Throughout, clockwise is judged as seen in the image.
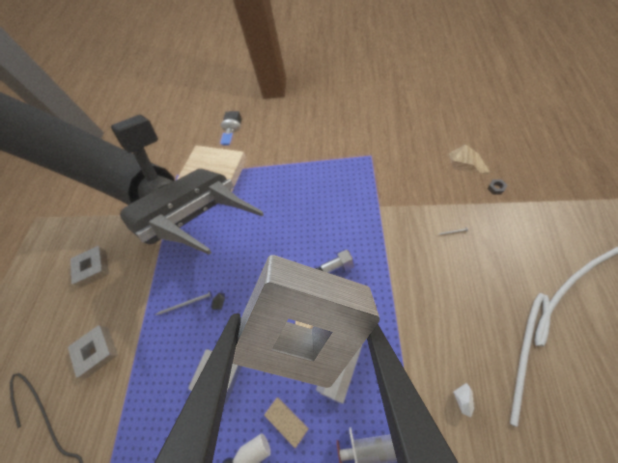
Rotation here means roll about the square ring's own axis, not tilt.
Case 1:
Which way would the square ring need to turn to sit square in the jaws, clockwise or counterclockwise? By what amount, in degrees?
24° counterclockwise
